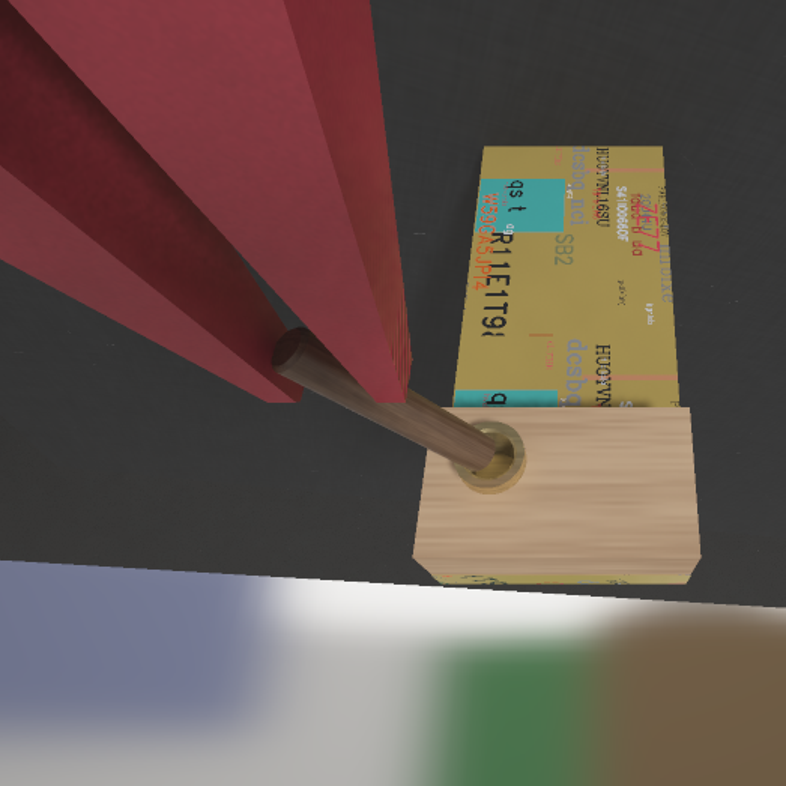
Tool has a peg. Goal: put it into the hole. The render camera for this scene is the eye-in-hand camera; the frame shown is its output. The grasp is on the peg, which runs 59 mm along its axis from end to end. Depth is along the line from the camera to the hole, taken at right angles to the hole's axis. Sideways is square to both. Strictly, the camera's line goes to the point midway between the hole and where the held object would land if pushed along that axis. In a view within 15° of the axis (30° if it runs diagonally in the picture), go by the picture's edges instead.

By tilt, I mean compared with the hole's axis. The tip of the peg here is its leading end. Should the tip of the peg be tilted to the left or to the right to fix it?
The tip should be tilted to the left.

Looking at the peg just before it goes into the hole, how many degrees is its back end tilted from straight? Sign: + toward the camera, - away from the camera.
-15°

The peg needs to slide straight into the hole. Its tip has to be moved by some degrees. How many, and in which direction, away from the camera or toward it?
15 degrees, away from the camera.

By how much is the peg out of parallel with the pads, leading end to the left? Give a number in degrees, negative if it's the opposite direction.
-29

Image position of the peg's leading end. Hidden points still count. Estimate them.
(482, 454)

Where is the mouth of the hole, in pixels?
(489, 453)

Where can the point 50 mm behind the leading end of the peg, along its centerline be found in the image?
(323, 367)

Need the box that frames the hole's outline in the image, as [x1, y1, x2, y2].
[464, 430, 513, 477]

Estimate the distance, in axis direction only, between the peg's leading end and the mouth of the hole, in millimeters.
2 mm

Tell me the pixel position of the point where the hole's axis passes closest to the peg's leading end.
(487, 450)

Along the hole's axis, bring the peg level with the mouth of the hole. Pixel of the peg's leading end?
(483, 457)
